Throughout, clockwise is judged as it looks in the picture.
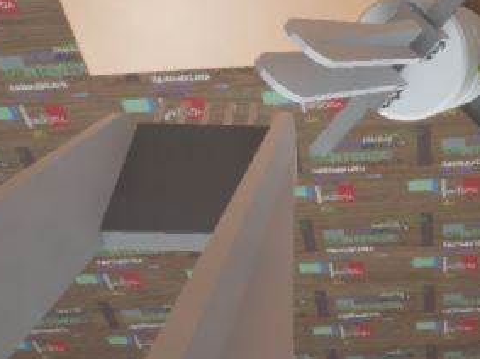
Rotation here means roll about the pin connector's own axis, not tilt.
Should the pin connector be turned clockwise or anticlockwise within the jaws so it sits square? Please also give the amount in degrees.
anticlockwise, 3°
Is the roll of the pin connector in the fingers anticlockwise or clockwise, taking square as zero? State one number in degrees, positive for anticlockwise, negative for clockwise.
-3
